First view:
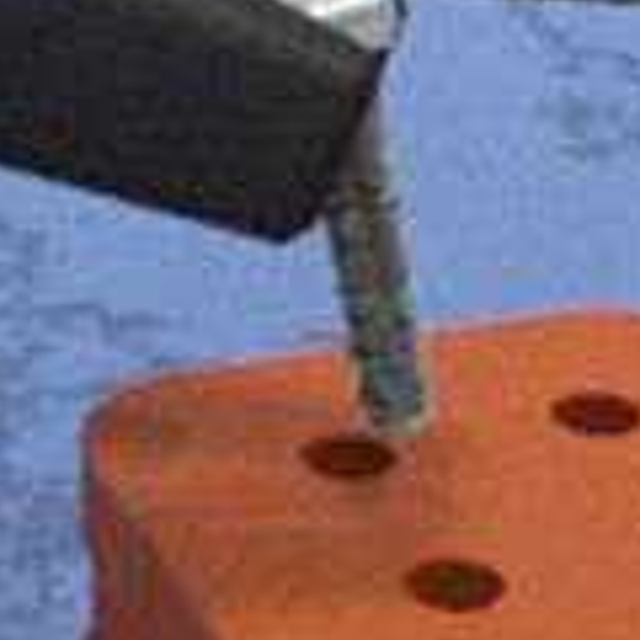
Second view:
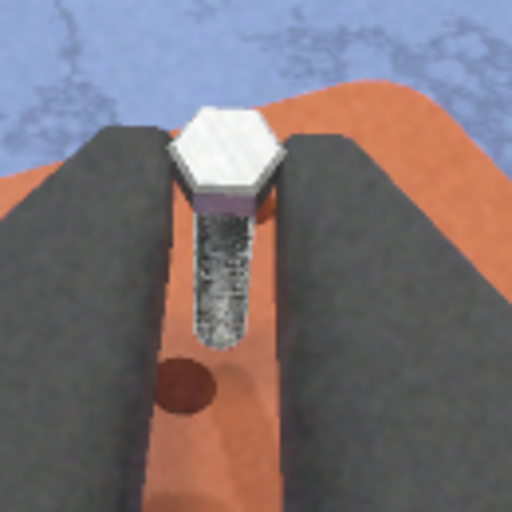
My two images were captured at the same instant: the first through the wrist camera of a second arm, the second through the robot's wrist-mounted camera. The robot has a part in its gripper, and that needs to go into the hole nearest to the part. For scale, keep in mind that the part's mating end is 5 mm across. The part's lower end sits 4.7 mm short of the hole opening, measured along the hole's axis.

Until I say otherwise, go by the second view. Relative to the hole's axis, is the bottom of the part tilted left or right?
Right

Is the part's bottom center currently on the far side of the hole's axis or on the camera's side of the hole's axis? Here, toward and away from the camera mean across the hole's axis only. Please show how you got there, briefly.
The second view: bottom at (219, 326), hole at (181, 385)
The first view: bottom at (397, 419), hole at (348, 457)
Let g be the gap along the axis, d the offset away from the second view's camera, and s the offset to the right in the second view
s ≈ 2.6 mm
In the second view it looks 5.6 mm out along the axis: 0.62 g + 0.79 d - 0.01 s = 5.6
In the first view it looks 2.6 mm out along the axis: 0.87 g - 0.09 d - 0.48 s = 2.6
Solving: g = 4.8 mm, d = 3.4 mm
So: Far side

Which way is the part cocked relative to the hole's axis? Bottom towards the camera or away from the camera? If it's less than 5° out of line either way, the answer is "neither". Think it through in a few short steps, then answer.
Bottom at (219, 326)
20 mm back along its center line: (224, 206)
If it were straight, that would be at (245, 165)
The difference has a component of 38.9 px towards the camera
At about 8.63 px/mm, that's 38.9 / 8.63 = 4.5 mm
Its top leans asin(4.5 / 20) = 13° that way, so its bottom points away from the camera
So: Away

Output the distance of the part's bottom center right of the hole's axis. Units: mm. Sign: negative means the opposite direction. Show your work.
Bottom at (219, 326), hole at (181, 385)
Gap along the axis ≈ 4.7 mm
Pushed straight in, it lands at (214, 359)
Its miss has a component of 28.4 px right
Scale that way ≈ 10.94 px/mm
Offset = 28.4 / 10.94 = 2.6 mm
So: 2.6

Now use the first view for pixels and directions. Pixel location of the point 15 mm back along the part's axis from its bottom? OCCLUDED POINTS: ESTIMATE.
(358, 197)

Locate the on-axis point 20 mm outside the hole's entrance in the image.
(362, 175)

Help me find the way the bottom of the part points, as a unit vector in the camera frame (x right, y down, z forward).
[0.19, 0.88, 0.44]

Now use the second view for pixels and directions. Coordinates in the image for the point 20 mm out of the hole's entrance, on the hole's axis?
(203, 231)

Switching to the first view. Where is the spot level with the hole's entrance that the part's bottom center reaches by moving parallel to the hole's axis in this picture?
(393, 483)

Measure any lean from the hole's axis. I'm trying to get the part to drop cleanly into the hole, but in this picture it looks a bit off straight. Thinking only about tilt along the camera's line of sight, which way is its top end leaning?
Away from the camera

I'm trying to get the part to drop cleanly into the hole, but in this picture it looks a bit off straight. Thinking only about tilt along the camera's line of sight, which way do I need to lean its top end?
Toward the camera
